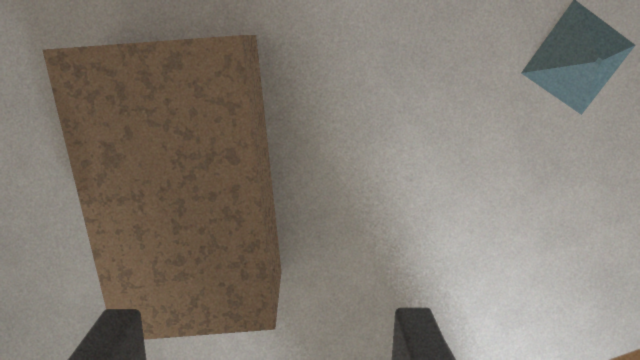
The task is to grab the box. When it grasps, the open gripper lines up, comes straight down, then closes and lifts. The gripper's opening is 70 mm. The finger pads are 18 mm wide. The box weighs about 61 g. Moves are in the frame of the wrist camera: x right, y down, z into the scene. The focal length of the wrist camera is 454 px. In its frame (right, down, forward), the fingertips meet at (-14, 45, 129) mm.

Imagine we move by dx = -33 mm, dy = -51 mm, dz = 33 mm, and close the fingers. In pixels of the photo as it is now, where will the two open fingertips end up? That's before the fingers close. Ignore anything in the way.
(88, 163) and (286, 163)

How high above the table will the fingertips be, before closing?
24 mm

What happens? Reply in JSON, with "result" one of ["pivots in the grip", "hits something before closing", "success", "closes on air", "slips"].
{"result": "success"}

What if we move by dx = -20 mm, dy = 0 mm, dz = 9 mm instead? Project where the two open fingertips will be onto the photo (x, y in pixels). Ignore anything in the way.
(90, 329) and (323, 328)

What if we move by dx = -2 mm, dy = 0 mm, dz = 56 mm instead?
(193, 291) and (366, 290)

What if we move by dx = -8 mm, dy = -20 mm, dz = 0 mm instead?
(116, 270) and (364, 269)

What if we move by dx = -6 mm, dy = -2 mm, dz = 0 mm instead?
(123, 332) and (372, 330)

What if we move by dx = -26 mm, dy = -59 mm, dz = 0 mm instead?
(52, 131) and (302, 132)
